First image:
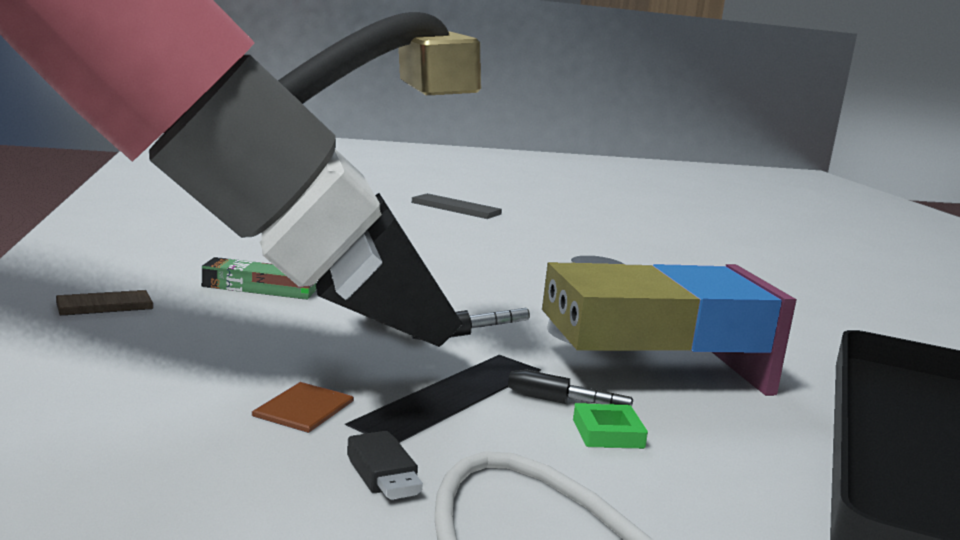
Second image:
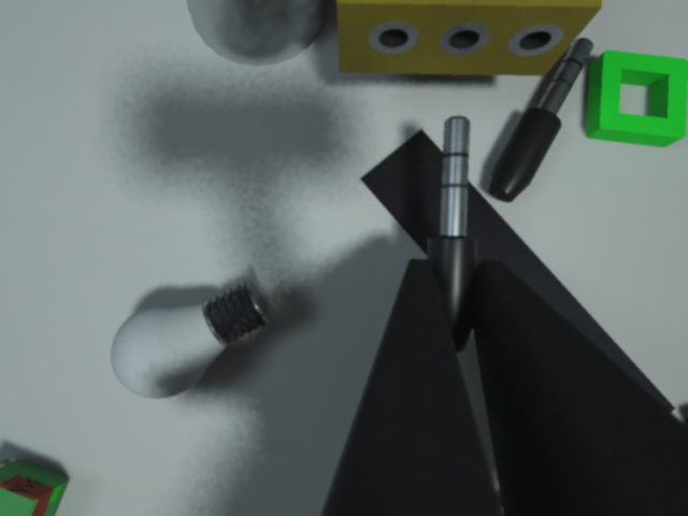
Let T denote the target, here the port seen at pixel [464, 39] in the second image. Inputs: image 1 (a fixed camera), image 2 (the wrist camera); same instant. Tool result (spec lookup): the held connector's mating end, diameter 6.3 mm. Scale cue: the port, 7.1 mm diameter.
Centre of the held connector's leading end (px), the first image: [528, 313]
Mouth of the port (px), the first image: [563, 301]
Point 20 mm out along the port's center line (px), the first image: [523, 301]
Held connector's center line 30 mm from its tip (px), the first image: [468, 322]
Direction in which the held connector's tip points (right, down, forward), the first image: [0.97, -0.13, 0.19]
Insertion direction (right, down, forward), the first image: [0.97, 0.03, 0.25]
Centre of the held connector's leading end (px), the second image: [457, 118]
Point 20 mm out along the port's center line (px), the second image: [465, 119]
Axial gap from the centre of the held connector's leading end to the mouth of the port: 1.67 cm
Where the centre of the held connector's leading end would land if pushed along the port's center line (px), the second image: [456, 55]
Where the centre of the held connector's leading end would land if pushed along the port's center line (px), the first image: [561, 314]

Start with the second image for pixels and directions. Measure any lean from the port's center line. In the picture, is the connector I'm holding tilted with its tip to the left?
No

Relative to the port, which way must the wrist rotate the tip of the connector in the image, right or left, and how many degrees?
Left, 3 degrees

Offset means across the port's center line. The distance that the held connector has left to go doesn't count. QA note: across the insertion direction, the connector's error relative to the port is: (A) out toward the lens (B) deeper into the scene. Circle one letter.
B

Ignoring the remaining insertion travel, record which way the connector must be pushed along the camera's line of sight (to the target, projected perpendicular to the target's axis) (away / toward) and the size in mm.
Toward, 6.2 mm

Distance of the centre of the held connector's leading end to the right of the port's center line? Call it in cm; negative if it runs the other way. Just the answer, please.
-0.18

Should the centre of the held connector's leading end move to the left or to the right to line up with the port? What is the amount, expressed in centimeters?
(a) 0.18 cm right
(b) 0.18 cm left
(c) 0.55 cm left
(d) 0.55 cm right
a

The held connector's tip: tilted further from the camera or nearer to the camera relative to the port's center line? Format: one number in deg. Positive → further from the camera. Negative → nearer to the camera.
-9

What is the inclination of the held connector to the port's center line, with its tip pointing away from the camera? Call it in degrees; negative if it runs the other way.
-9
